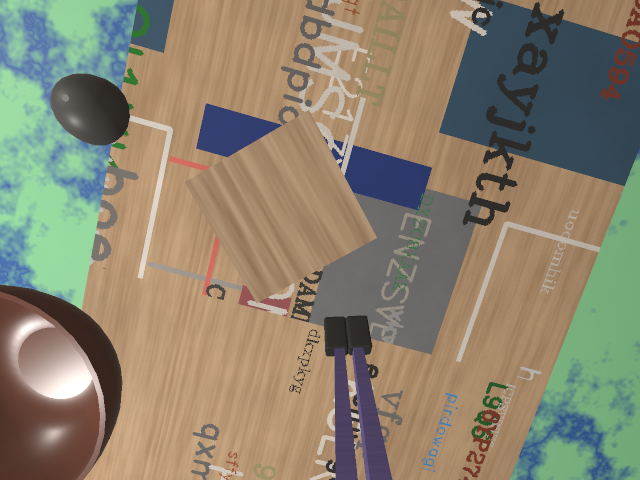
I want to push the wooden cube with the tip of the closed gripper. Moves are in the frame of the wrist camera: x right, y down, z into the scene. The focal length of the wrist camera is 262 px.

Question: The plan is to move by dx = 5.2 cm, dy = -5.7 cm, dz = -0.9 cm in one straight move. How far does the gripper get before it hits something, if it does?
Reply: All the way
